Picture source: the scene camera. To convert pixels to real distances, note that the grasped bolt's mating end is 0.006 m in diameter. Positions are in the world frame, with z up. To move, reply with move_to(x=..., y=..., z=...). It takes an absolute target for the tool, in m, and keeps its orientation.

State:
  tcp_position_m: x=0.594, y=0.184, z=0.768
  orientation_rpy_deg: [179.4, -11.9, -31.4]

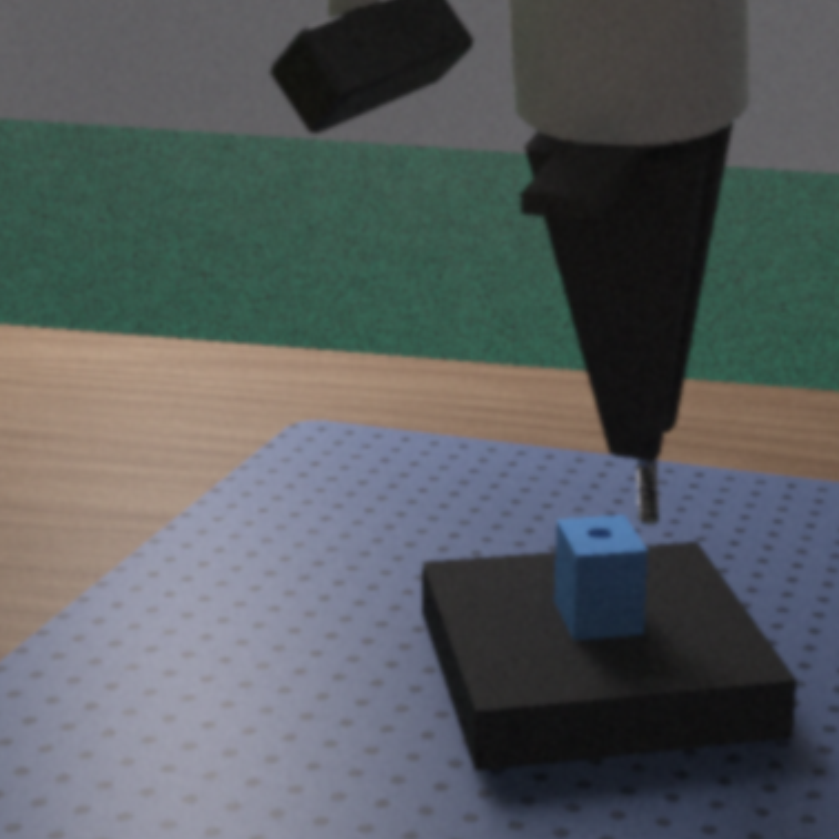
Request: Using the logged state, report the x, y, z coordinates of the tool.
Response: x=0.594, y=0.184, z=0.768
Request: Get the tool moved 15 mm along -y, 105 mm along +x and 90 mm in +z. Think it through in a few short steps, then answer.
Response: Now at x=0.594, y=0.184, z=0.768
Move by x=0.105, y=-0.015, z=0.090
x: 0.594 + 0.105 = 0.699
y: 0.184 - 0.015 = 0.169
z: 0.768 + 0.090 = 0.858
Answer: move_to(x=0.699, y=0.169, z=0.858)
